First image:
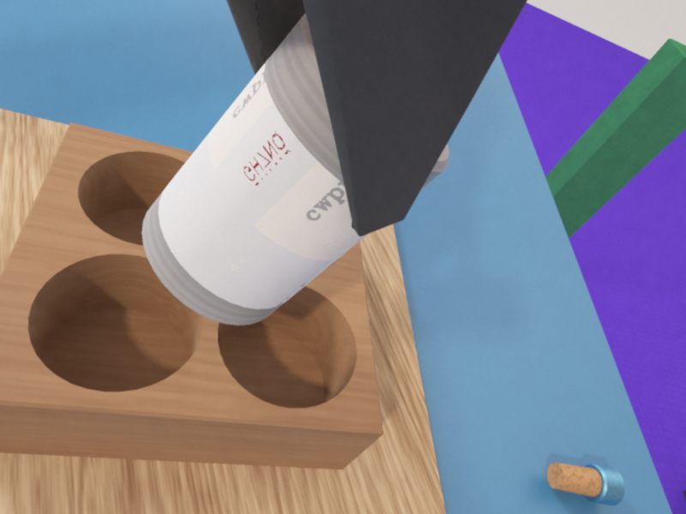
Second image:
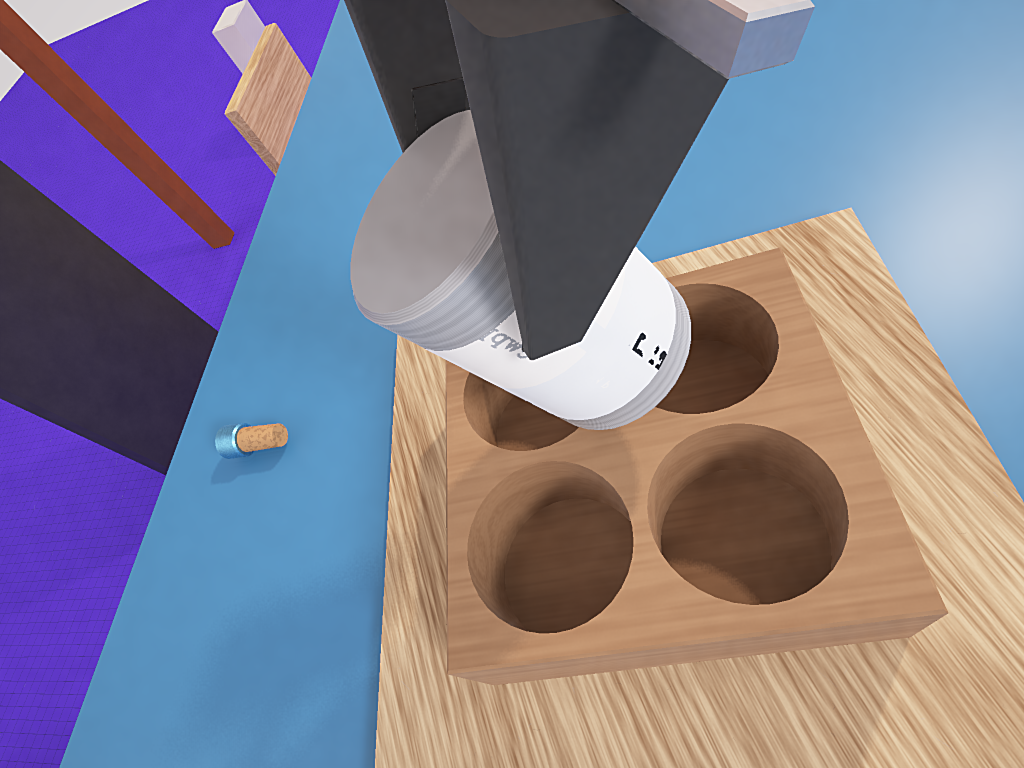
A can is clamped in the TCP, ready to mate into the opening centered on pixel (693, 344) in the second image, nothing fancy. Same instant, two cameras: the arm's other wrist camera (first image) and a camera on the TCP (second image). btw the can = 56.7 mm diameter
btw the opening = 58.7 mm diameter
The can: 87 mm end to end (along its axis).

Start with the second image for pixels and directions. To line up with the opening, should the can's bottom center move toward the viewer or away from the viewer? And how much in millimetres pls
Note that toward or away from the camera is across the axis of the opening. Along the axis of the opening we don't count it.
Away, 13.5 mm

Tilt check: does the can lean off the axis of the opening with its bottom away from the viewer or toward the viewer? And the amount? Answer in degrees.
Away, 4°

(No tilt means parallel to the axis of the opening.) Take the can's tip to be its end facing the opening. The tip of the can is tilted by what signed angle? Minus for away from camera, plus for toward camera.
-4°

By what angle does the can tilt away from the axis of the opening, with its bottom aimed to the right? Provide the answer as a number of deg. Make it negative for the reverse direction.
+21

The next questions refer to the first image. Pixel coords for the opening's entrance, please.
(121, 316)

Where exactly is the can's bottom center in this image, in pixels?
(214, 258)

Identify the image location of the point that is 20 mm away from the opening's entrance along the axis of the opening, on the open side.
(125, 285)

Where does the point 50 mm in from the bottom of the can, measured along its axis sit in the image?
(301, 171)

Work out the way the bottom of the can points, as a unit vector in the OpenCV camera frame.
[-0.67, 0.55, 0.50]

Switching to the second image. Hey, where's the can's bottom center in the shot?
(613, 351)

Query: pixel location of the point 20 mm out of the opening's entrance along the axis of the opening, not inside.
(689, 312)

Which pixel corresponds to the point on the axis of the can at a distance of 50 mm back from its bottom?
(520, 283)

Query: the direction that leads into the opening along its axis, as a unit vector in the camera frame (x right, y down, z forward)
[0.32, 0.50, 0.80]

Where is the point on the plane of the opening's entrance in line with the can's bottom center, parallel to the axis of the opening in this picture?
(626, 390)

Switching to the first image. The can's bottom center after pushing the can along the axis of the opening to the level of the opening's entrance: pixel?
(202, 299)
